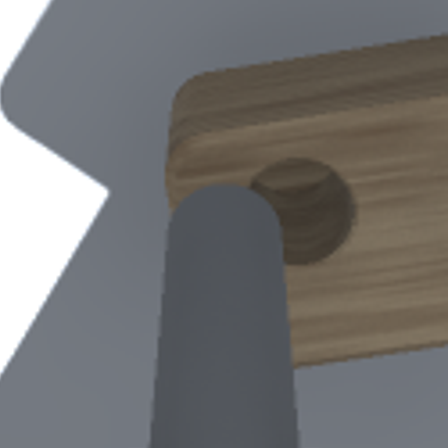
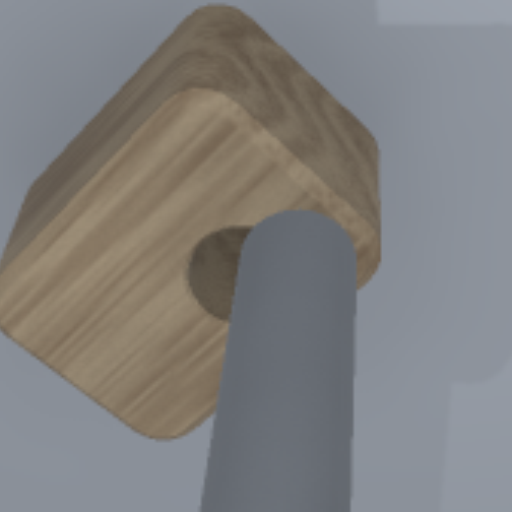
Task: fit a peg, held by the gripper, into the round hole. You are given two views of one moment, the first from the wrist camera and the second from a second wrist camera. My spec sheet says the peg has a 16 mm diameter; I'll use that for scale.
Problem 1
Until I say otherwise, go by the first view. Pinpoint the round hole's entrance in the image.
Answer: (298, 214)

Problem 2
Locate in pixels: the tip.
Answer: (224, 237)

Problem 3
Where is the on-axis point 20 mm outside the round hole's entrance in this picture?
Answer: (304, 270)

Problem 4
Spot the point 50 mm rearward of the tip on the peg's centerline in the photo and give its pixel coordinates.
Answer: (224, 418)

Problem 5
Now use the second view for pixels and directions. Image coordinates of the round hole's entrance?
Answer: (243, 279)

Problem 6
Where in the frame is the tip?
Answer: (298, 262)

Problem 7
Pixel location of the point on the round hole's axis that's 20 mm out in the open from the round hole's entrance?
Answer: (233, 357)

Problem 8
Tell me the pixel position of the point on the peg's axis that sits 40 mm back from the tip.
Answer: (282, 436)

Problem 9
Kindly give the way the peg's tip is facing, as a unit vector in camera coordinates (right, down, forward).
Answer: [0.06, -0.63, 0.77]

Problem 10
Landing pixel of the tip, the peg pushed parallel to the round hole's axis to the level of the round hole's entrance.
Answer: (300, 238)

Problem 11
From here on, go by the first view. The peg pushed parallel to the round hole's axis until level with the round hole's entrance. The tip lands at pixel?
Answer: (224, 218)

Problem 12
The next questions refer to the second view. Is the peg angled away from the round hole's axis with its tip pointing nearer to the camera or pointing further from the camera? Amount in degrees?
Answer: further, 1°
